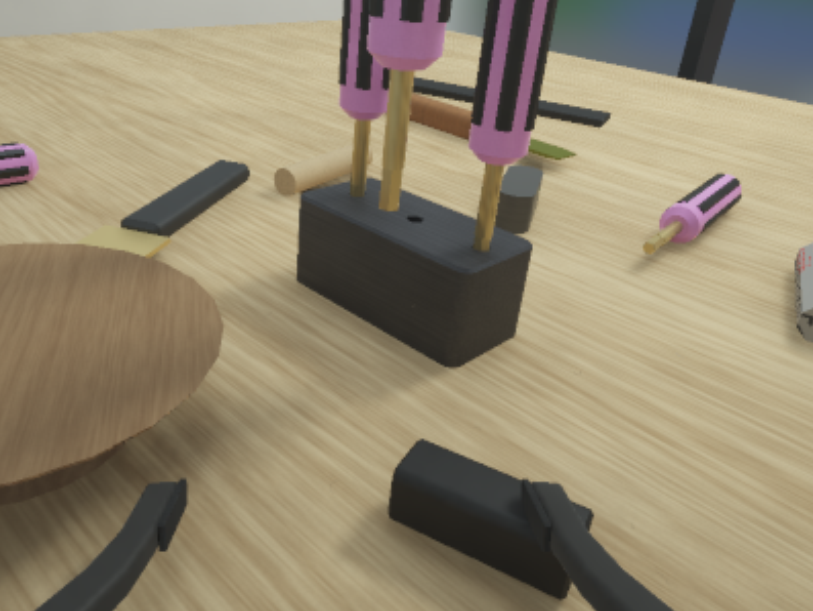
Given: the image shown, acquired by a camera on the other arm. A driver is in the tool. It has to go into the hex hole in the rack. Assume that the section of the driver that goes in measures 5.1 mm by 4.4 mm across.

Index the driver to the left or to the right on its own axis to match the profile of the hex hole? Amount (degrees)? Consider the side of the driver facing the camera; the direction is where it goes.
Can't tell exactly from this view: probably between 25 degrees left and 19 degrees right. I'd look again from closer, or from another side.
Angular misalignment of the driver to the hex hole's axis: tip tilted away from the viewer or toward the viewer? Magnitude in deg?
0 degrees
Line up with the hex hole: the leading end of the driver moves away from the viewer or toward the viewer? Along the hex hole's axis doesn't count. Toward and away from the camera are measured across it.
away
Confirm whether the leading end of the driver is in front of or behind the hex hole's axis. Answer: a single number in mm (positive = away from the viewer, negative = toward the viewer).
-51.5
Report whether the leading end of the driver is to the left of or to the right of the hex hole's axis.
left
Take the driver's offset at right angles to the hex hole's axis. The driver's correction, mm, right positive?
7.1 mm
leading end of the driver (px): [388, 208]
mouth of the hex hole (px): [414, 219]
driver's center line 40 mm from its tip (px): [407, 26]
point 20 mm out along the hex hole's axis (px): [422, 156]
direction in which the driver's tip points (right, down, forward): [-0.07, 0.90, 0.44]
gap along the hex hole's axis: 22.4 mm
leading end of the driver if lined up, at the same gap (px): [423, 148]
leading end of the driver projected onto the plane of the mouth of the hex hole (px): [380, 294]
